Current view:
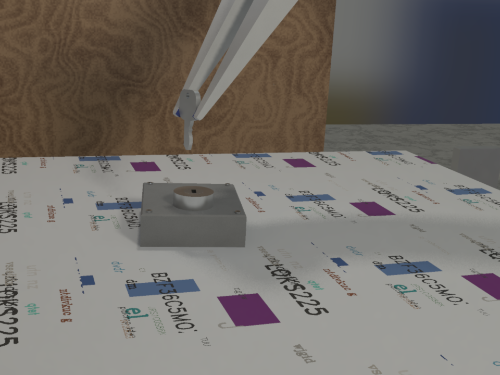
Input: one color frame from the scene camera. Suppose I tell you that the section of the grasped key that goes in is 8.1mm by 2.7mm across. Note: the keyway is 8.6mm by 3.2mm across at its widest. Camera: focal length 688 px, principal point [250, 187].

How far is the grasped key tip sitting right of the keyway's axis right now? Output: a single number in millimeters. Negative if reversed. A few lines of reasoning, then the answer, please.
Lower end at [188, 149], keyway at [193, 191]
Gap along the axis ≈ 29.7 mm
Pushed straight in, it lands at [187, 191]
Its miss has a component of 6.7 px left
Scale that way ≈ 1.43 px/mm
Offset = 6.7 / 1.43 = 4.7 mm
Answer: -4.7
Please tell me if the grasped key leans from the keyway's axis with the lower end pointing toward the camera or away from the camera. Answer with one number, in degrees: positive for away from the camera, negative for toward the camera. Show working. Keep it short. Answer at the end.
If it were straight, the grasped key would be seen about 78° from end-on
It's seen about 83° from end-on
Its back end leans 83 - 78 = 5° away from the camera, so its lower end points toward the camera
Answer: -5
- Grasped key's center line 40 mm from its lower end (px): [190, 91]
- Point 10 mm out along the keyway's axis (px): [194, 177]
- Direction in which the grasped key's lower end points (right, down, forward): [-0.05, 0.98, 0.18]
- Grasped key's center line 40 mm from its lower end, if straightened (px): [190, 92]
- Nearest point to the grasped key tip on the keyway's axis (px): [195, 150]
